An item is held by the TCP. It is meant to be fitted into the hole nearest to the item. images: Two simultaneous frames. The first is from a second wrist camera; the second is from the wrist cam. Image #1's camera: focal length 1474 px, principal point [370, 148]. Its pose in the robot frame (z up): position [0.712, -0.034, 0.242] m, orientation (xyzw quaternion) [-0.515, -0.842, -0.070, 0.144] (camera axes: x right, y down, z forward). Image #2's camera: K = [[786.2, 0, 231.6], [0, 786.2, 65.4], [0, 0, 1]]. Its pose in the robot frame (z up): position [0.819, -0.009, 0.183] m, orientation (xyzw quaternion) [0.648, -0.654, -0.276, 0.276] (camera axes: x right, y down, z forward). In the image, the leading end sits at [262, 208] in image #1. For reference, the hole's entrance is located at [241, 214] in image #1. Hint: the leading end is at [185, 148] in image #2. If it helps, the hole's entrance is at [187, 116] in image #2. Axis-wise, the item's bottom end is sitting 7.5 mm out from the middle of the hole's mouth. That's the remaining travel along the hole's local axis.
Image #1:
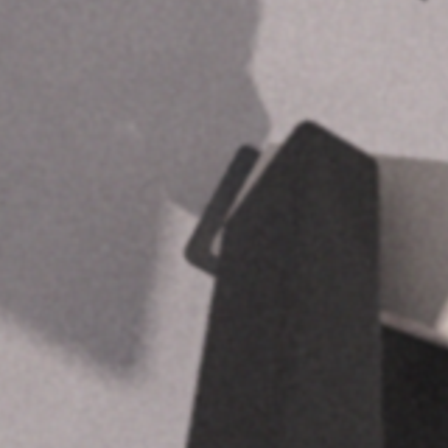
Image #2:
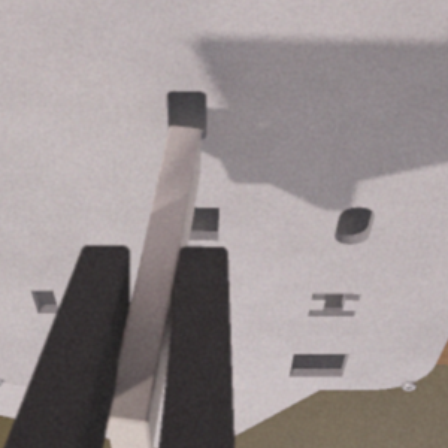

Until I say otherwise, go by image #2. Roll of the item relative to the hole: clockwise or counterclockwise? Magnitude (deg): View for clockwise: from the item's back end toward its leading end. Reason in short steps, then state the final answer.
Across its leading end, its midline runs from [170, 146] to [201, 149]
Matched to the hole, that would run from [170, 146] to [201, 149]
So it's rolled about 0°
Answer: 0°
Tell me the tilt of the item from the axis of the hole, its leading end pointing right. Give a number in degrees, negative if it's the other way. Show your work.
Leading end at [185, 148]
50 mm back along its center line: [136, 400]
If it were straight, that would be at [173, 405]
The difference has a component of 36.9 px left
At about 6.53 px/mm, that's 36.9 / 6.53 = 5.7 mm
Its back end leans asin(5.7 / 50) = 7° that way, so its leading end points right
Answer: +7
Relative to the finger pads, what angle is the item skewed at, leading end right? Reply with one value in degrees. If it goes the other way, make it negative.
+6
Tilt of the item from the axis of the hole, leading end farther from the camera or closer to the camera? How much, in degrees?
farther, 1°
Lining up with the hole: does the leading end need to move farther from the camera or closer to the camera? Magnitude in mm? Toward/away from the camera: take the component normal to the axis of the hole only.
closer, 0.9 mm
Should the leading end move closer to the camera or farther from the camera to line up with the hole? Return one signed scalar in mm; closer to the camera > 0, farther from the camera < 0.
+0.9
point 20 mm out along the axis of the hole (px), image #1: [287, 217]
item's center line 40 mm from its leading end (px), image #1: [419, 245]
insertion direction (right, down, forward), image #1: [-0.31, 0.03, 0.95]
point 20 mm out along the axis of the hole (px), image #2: [183, 198]
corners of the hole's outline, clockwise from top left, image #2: [166, 90], [207, 91], [206, 140], [168, 139]
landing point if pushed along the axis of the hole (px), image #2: [187, 119]
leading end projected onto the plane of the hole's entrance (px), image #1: [245, 207]
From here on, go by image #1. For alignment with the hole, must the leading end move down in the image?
yes
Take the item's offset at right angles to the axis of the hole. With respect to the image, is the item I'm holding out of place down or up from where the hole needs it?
up
